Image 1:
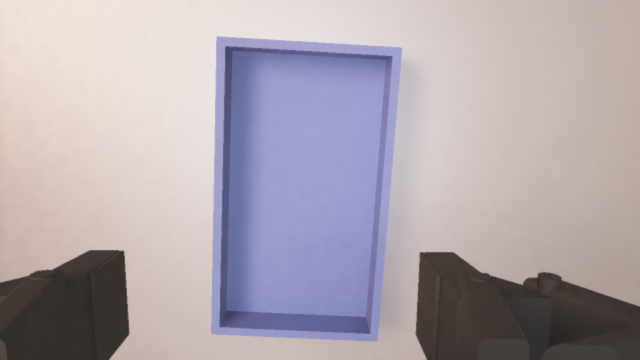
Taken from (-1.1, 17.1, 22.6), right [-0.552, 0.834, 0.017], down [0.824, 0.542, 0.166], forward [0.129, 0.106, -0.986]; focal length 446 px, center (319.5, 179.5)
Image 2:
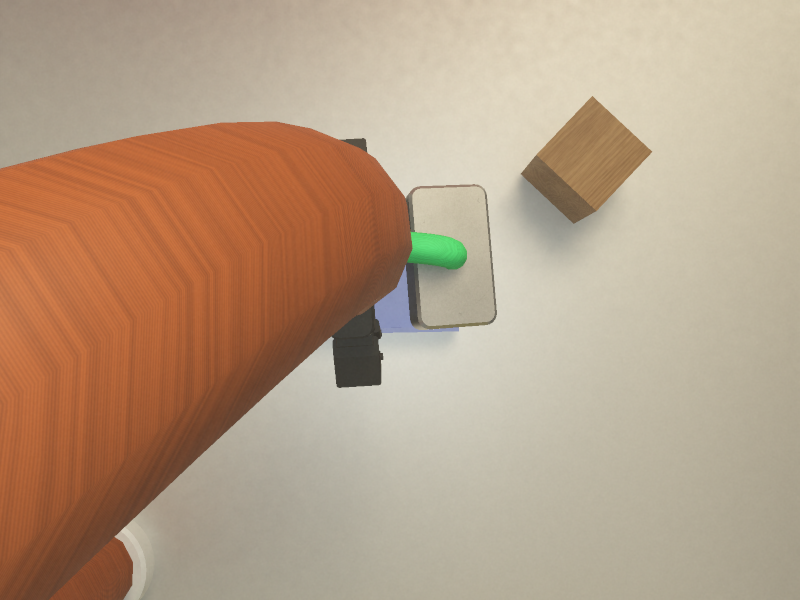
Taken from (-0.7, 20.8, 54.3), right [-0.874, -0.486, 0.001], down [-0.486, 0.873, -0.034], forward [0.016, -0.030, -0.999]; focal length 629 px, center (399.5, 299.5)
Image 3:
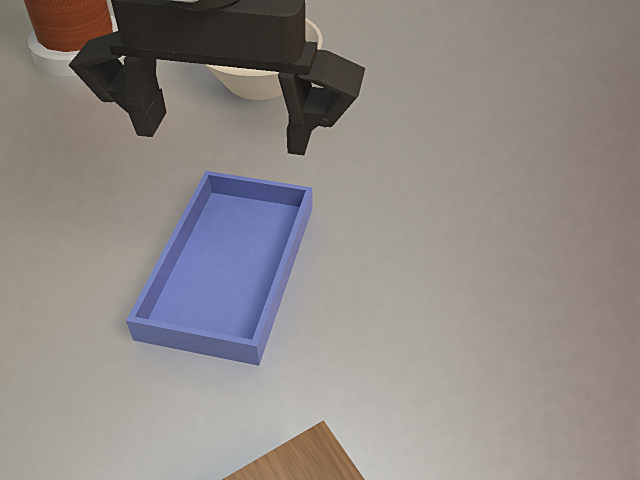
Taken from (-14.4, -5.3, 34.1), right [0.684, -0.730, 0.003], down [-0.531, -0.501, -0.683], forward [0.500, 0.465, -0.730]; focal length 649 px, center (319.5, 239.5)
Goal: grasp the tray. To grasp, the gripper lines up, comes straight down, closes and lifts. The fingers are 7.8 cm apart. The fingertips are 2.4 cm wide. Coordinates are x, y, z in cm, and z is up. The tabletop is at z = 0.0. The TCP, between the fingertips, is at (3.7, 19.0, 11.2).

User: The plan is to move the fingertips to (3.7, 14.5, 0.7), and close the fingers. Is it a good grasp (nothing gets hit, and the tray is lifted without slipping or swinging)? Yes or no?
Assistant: Yes

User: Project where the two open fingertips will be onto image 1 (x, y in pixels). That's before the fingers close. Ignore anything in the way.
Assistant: (134, 156) and (294, 157)
